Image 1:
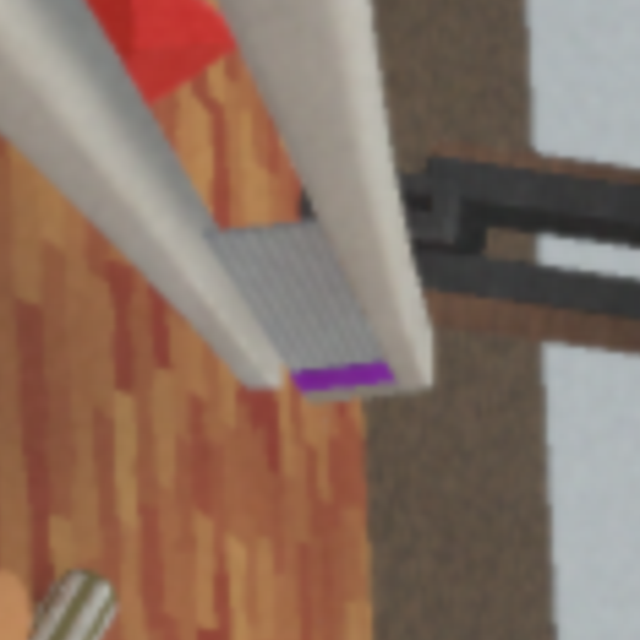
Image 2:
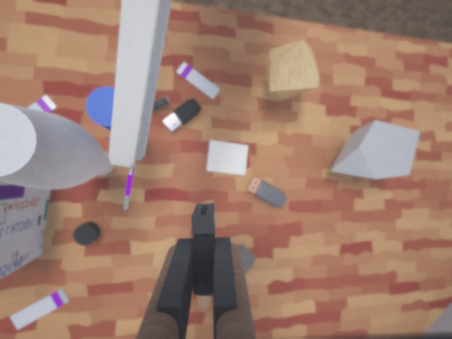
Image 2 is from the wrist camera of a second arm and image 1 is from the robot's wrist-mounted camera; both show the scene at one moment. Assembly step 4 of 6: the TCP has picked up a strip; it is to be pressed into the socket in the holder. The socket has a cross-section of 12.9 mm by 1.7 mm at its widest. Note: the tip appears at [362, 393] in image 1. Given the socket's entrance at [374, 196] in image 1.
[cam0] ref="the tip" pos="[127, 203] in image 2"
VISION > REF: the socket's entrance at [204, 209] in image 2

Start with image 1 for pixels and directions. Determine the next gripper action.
Tilt the strip's tail end 4.9° left and 10.4° down in the image, pivoting on its tip. Roll it 15.3° clockwise, as seen from its tail end. Move the strip 0.7 mm right and 23.0 mm up in the image. Then push it straight in.
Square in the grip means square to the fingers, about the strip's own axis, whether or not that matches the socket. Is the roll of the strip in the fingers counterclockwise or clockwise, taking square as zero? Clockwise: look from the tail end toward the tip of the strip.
Counterclockwise
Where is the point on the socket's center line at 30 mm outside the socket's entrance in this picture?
[292, 103]
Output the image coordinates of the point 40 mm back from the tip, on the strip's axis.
[280, 237]
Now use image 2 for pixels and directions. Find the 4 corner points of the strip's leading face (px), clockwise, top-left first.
[126, 197], [130, 197], [127, 209], [123, 209]
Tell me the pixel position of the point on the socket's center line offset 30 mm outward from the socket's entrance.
[202, 112]
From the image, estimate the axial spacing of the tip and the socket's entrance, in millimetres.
2.9 mm
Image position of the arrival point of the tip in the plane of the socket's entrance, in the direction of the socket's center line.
[127, 212]
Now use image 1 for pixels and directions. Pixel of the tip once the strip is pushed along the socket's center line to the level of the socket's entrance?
[369, 397]
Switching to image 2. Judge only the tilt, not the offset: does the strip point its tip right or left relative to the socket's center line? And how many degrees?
Left, 10.0°
